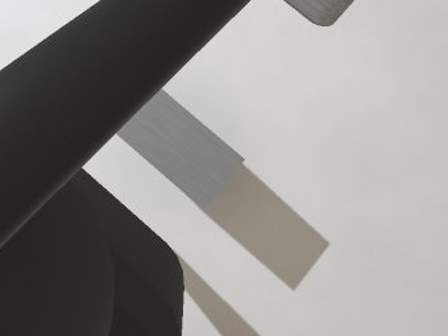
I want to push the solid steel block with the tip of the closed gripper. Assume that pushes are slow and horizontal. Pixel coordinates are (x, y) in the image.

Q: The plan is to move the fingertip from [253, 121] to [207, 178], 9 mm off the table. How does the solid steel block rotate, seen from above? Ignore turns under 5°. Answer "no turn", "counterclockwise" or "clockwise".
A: clockwise
